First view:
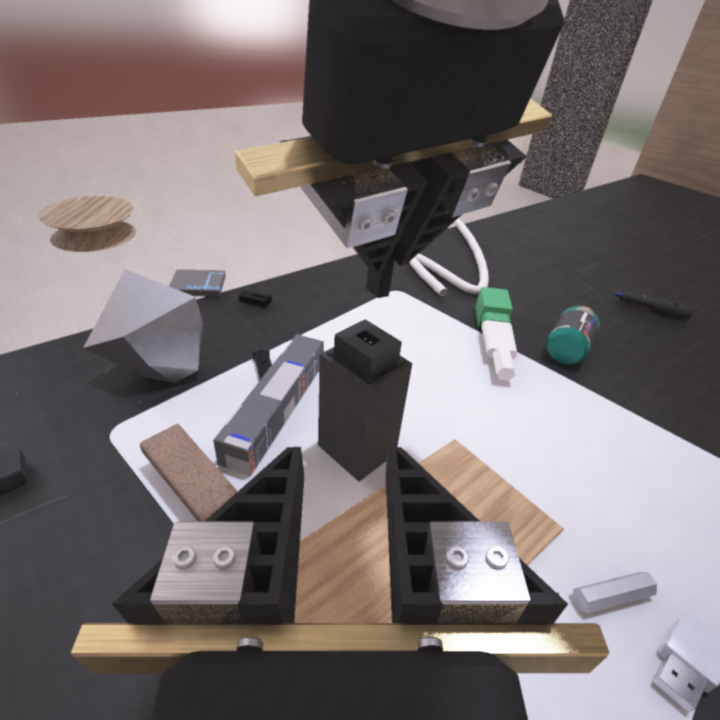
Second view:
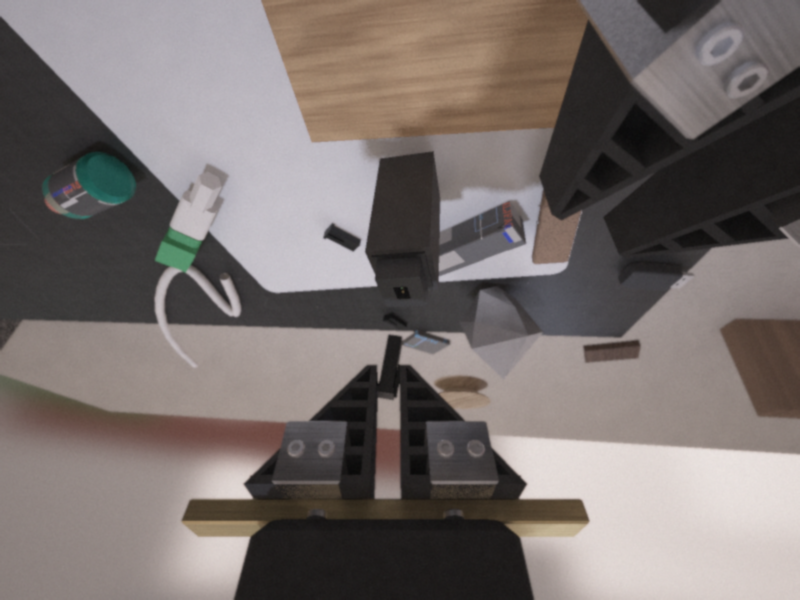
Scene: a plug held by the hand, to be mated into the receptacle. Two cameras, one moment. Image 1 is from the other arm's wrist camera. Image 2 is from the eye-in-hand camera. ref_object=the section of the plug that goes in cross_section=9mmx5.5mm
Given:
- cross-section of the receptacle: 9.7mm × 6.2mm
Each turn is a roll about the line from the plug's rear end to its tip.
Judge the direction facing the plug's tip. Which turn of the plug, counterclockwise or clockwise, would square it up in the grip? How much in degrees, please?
counterclockwise, 1 deg
